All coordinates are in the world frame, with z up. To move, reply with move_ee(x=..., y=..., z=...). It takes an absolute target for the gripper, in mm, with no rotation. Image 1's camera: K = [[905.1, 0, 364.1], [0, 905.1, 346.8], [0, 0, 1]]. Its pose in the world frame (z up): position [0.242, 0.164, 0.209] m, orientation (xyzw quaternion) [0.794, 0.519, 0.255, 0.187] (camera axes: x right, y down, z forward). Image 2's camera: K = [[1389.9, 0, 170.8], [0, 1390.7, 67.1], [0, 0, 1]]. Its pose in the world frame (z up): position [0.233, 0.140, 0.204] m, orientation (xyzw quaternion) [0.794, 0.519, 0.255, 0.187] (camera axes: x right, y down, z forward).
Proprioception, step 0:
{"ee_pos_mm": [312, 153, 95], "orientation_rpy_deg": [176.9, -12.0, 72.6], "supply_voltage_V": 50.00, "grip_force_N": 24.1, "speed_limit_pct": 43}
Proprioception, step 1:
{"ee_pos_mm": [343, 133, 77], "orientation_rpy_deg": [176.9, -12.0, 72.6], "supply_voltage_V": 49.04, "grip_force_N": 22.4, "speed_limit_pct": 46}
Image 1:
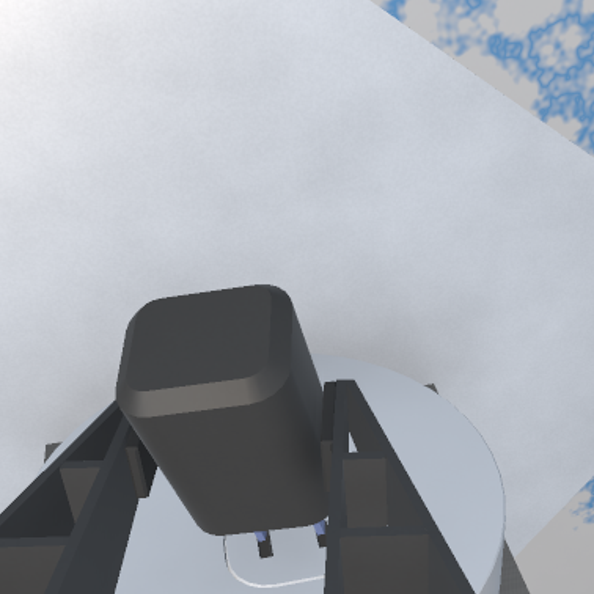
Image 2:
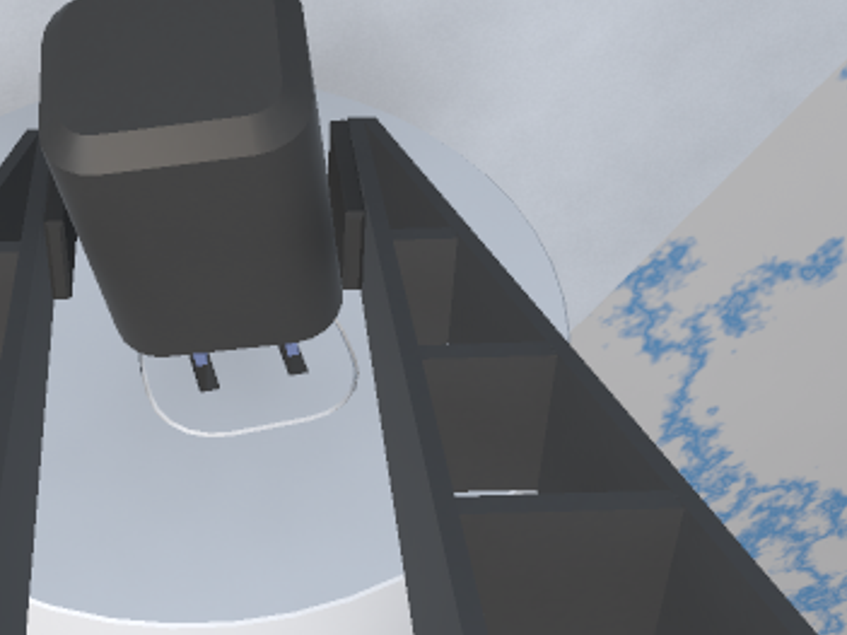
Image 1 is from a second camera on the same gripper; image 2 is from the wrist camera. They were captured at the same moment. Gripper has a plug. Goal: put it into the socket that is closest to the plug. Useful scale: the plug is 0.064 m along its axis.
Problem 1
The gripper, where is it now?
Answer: [343, 133, 77]

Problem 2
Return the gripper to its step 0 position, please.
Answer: move_ee(x=312, y=153, z=95)
